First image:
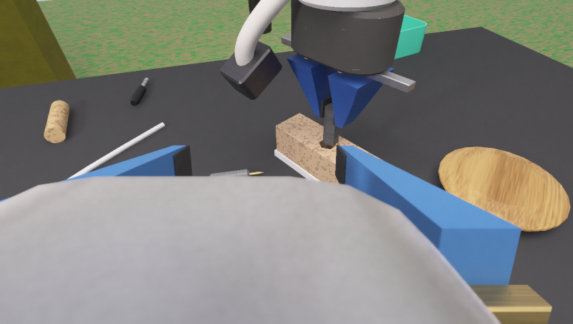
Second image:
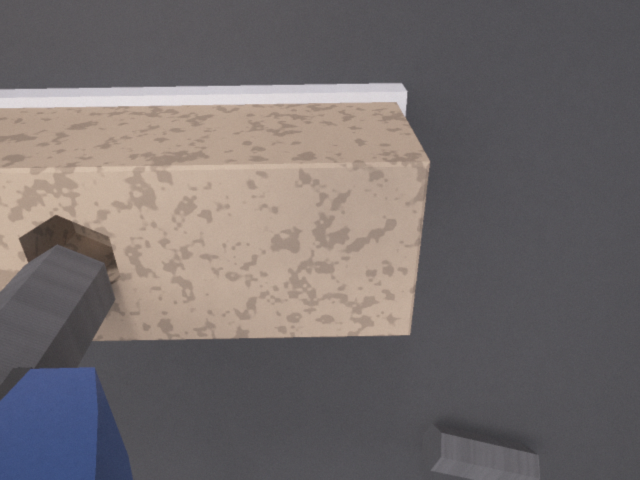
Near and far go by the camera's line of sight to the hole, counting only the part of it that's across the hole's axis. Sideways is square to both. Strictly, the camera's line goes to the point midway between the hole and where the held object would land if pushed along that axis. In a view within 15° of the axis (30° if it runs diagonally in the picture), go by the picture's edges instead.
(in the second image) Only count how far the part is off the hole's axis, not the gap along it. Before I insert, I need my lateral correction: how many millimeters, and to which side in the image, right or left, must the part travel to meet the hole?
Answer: 2.2 mm, left
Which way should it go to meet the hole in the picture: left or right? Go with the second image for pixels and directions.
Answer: Left
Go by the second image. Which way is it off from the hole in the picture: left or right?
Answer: Right
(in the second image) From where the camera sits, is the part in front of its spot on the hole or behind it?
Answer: behind
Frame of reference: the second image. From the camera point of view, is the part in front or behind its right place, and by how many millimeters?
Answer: Behind, 2.7 mm
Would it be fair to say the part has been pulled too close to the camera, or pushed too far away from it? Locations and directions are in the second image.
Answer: pushed
